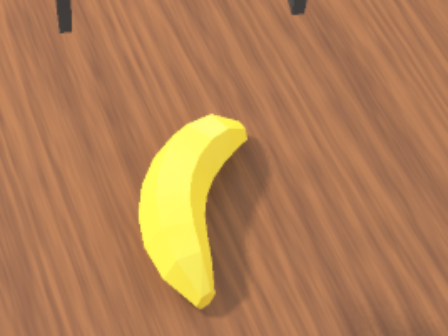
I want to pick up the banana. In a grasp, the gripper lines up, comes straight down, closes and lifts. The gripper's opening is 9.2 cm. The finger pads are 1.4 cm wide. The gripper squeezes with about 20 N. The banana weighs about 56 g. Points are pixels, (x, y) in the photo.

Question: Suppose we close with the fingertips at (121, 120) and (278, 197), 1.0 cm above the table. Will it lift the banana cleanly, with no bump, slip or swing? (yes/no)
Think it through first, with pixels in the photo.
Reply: Way in: clear.
The fingers overlap it by 1.7 cm from their tips.
Width at the pads: 3.0 cm
Once gripped, the pads press on it head-on.
Weight: about 56 g
Center of mass: (185, 194), 2.9 cm horizontally from the middle of where it's gripped
The pads can hold that.
Answer: yes
